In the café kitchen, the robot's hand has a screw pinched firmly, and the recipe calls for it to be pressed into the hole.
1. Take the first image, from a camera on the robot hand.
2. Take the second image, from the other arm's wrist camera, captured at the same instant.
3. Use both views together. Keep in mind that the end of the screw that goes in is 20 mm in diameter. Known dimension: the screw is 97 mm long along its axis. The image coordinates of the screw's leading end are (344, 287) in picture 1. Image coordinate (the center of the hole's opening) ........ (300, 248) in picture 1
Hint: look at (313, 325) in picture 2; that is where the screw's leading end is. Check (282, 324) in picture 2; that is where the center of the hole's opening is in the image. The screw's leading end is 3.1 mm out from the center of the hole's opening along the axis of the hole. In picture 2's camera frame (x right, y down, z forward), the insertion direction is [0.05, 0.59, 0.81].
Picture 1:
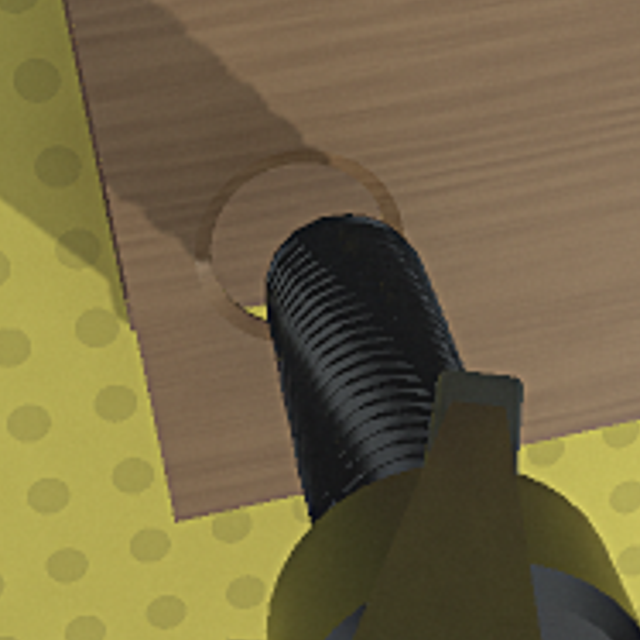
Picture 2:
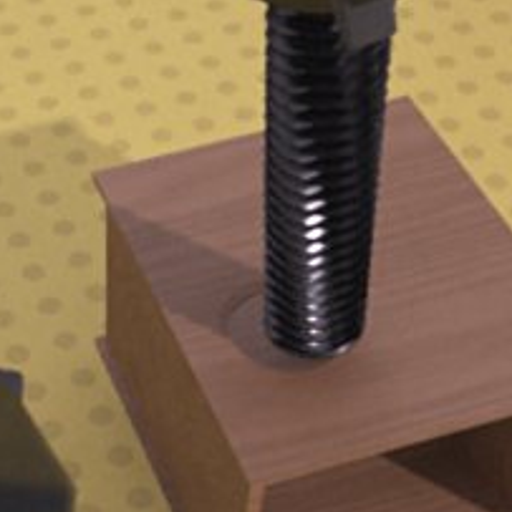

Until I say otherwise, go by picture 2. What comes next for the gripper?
Tilt the screw's rear end 6° to the right, pivoting on its tip. Move the screw 0.006 m to the left and 0.002 m away from the viewer. Then slide it straight in.
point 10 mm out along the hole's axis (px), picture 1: (315, 283)
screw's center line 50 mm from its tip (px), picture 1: (400, 475)
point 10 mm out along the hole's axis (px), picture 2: (288, 289)
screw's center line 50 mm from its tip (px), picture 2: (324, 111)
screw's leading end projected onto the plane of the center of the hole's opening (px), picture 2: (311, 336)
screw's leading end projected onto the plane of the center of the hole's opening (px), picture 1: (339, 276)
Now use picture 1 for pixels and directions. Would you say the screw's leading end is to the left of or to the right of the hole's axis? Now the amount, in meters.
right, 0.003 m
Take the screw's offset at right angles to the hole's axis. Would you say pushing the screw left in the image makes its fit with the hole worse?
No
